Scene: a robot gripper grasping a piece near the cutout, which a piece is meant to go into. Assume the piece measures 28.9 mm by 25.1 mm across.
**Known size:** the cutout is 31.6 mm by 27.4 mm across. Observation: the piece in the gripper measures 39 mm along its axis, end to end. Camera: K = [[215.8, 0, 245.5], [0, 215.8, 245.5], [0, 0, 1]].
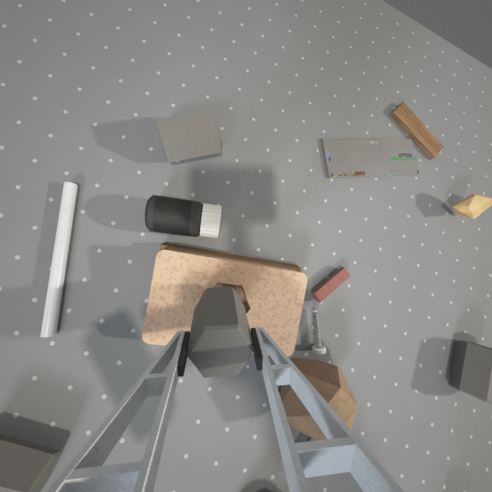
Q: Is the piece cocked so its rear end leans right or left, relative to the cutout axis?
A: Left
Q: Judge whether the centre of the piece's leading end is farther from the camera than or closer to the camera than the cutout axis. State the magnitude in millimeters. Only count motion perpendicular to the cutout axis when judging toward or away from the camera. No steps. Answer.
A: Closer, 2.7 mm
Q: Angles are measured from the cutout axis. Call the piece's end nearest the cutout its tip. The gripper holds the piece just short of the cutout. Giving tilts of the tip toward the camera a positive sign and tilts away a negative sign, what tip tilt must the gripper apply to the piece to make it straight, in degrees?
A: -11°
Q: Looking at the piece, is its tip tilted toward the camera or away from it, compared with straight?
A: toward
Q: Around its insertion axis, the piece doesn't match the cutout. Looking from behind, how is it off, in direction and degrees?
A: Counter-clockwise by 11°
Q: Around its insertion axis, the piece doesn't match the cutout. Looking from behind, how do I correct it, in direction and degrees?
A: Clockwise by 11°
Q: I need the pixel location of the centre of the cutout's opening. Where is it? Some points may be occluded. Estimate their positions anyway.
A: [226, 305]
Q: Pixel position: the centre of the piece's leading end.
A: [219, 306]
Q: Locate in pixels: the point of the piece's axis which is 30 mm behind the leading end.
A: [220, 339]
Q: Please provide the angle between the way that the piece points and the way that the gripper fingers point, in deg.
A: 1°
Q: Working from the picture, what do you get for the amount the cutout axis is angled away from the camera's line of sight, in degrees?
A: 18°
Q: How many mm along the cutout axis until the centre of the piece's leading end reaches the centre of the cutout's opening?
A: 6.4 mm
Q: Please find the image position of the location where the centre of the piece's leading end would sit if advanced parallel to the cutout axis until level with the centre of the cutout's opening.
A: [219, 302]
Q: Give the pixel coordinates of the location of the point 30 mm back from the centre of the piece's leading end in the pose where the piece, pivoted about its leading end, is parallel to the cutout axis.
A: [223, 327]
